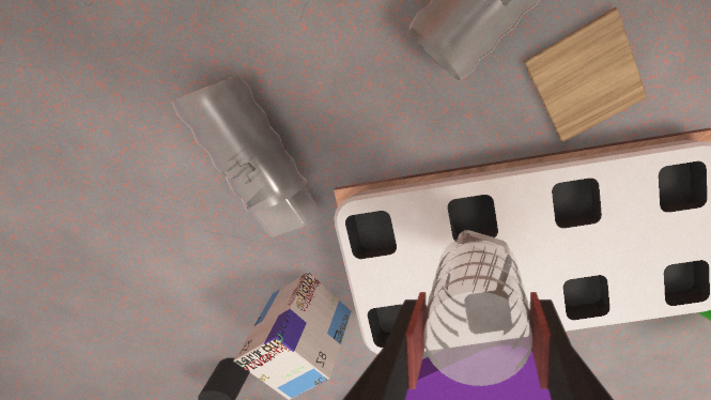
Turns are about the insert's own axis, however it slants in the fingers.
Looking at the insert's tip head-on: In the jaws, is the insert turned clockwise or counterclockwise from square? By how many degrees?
17.0 degrees counterclockwise
